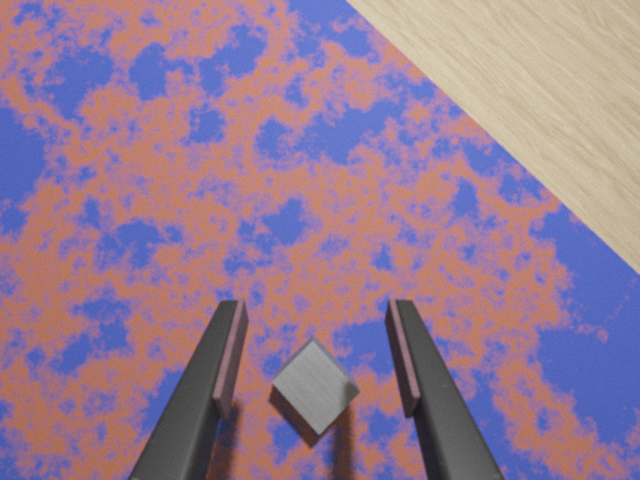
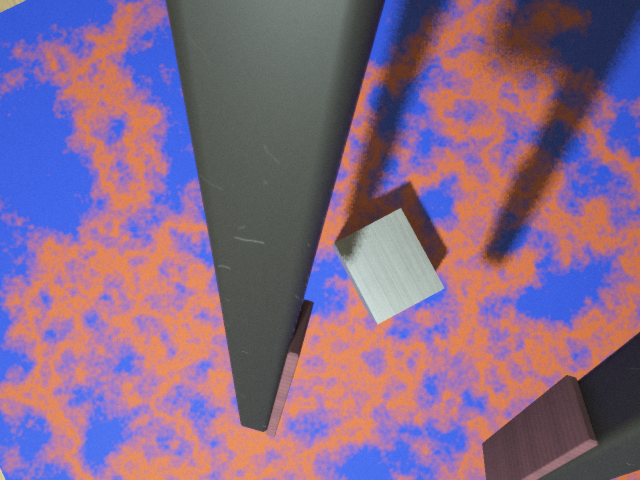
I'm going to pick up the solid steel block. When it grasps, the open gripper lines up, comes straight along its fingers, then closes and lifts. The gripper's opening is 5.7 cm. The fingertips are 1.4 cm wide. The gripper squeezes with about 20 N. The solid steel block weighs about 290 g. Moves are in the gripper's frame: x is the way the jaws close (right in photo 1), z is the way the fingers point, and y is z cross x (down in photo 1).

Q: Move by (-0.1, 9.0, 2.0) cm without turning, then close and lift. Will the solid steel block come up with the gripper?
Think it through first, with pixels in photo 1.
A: Open fingertips: (270, 381) and (361, 380)
Their height above the table: 1.5 cm
Way in: clear.
The fingers overlap it by 2.5 cm from their tips.
Width at the pads: 5.1 cm
Once gripped, the pads press on it head-on.
Weight: about 290 g
Center of mass: (315, 380)
The pads can hold that.
Answer: Yes

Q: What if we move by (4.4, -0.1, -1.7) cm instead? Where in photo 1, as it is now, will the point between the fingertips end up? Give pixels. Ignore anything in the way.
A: (437, 343)

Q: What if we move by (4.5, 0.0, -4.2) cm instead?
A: (462, 414)
